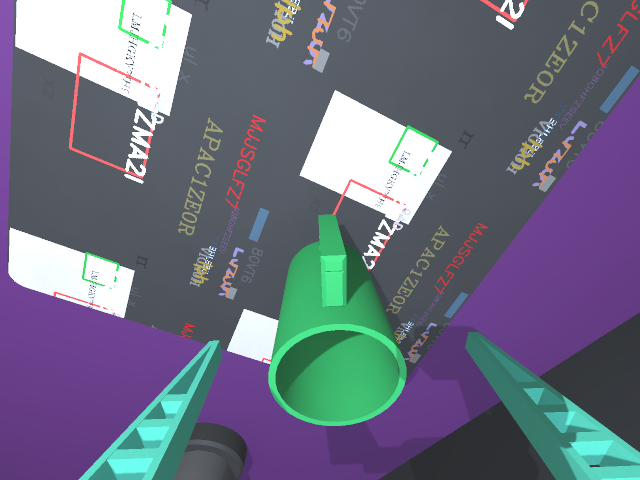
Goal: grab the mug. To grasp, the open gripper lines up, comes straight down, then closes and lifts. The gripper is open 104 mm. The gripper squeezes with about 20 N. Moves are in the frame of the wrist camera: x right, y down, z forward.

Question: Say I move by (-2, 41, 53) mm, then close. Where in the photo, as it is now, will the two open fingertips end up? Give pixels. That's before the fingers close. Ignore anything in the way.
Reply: (250, 377) and (415, 372)

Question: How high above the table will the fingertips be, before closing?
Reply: 77 mm

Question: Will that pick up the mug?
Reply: No.

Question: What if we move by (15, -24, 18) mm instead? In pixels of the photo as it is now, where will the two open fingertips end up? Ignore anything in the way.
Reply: (266, 283) and (477, 276)

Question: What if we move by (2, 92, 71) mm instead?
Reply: (263, 438) and (412, 432)

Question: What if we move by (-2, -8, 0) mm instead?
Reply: (217, 328) and (463, 320)

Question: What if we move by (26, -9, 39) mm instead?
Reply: (292, 304) and (473, 298)
